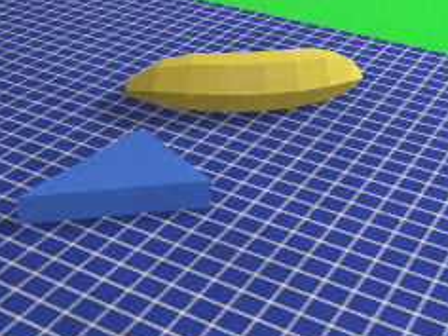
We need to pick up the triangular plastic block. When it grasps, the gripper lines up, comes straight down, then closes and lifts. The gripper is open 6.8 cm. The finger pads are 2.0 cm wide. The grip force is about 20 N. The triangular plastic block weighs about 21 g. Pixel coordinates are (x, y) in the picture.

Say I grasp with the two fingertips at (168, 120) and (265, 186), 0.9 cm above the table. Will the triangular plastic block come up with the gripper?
No
